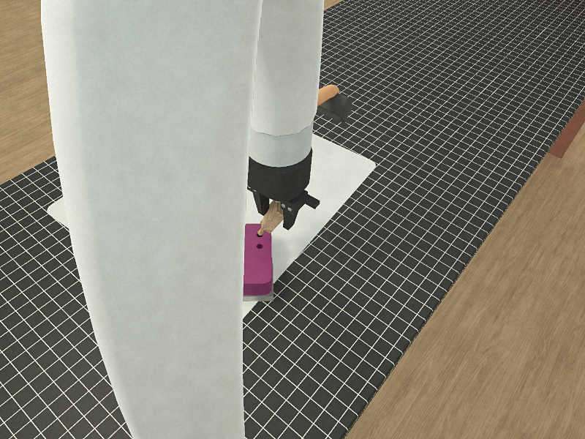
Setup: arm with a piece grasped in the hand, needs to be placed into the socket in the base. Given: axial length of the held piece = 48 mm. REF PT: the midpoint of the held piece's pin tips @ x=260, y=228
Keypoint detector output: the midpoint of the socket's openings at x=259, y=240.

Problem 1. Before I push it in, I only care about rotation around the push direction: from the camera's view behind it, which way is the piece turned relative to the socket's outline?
Clockwise
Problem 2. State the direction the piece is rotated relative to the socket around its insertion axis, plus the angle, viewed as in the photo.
clockwise, 10.5°
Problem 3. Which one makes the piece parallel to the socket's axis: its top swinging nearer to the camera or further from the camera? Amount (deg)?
Nearer, 0.5°
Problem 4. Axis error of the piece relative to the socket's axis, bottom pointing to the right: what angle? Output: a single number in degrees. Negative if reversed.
-31.5
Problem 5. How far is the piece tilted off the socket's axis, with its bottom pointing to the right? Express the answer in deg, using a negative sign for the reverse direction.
-31.5
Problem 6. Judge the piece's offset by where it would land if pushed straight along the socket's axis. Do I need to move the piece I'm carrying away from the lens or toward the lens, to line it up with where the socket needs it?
I need to move it toward the lens.
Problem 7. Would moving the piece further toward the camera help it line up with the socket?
Yes
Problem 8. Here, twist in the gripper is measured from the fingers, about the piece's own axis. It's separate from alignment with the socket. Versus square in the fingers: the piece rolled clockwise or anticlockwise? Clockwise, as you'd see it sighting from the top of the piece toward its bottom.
Anticlockwise
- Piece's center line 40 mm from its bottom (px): x=279, y=208
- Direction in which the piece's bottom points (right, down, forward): [-0.55, 0.58, 0.60]
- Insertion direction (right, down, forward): [-0.04, 0.66, 0.75]
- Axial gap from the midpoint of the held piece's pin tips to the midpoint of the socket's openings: 11.3 mm
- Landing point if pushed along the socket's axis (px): x=261, y=234
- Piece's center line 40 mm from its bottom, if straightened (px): x=260, y=205
